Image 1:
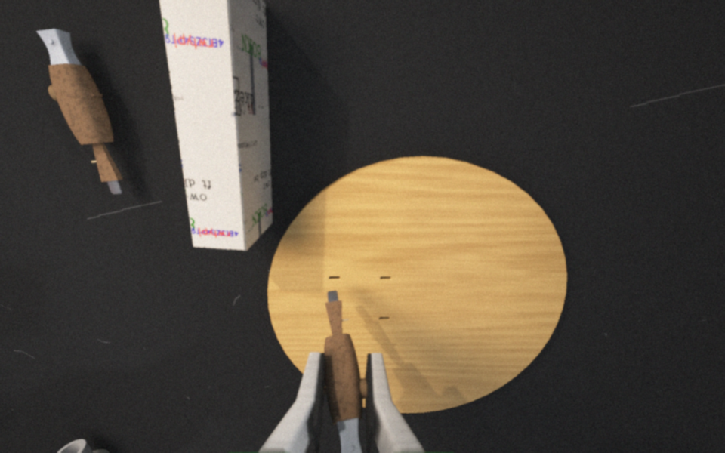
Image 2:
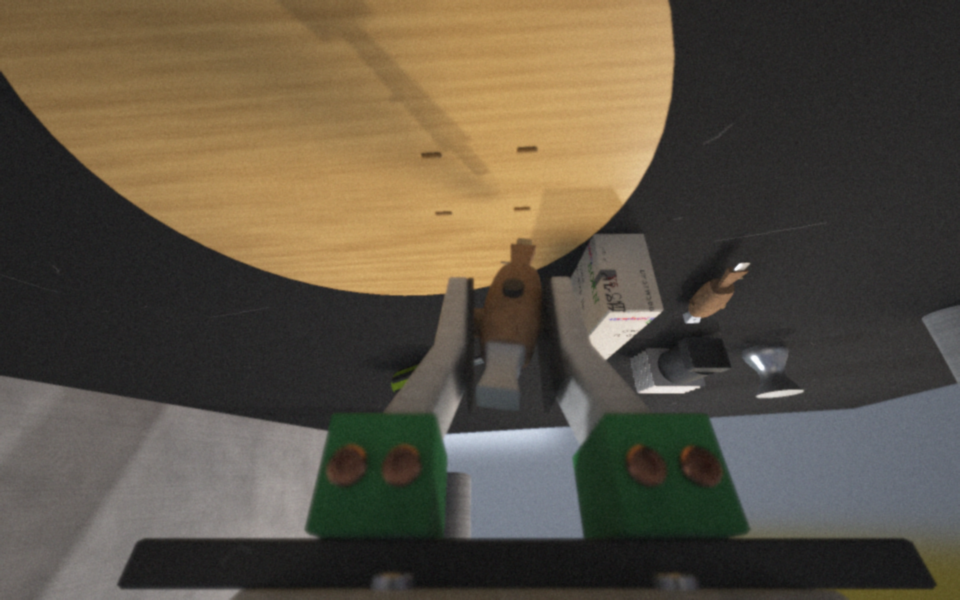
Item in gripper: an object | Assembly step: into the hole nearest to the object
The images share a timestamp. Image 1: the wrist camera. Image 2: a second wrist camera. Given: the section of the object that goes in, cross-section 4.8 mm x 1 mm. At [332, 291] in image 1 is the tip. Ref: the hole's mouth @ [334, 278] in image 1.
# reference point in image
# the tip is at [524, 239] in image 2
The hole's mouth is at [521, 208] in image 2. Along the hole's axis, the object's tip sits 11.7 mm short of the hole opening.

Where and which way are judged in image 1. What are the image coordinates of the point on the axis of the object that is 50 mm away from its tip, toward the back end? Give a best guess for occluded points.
[347, 419]

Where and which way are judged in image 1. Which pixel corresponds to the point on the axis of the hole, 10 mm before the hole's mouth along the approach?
[332, 289]

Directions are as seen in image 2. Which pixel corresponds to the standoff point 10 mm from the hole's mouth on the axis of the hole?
[524, 234]

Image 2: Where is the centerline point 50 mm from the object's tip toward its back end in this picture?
[505, 352]

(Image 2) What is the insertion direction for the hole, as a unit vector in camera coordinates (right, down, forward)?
[-0.03, -0.90, 0.43]

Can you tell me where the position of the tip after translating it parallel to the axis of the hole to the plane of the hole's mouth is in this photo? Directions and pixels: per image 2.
[521, 209]

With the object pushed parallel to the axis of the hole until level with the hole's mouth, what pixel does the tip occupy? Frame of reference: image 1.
[334, 278]

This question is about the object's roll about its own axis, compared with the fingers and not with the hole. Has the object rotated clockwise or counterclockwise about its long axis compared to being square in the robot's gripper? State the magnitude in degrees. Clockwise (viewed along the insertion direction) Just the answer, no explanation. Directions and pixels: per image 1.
Counterclockwise, 2 deg

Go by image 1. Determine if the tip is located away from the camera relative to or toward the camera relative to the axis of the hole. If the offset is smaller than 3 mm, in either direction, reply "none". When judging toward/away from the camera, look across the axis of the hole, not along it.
none

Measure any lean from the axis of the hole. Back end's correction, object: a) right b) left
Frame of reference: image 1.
b

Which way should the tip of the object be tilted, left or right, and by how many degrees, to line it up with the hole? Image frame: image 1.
Right, 16 degrees

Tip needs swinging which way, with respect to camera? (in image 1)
Away from the camera.

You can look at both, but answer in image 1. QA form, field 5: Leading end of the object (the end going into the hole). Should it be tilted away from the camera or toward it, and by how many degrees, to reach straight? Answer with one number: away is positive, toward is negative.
26°

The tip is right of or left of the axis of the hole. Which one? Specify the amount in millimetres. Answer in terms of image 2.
0.0 mm

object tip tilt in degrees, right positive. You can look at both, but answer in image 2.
7

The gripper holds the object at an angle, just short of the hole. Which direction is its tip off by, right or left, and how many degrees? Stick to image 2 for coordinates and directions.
Right, 7 degrees
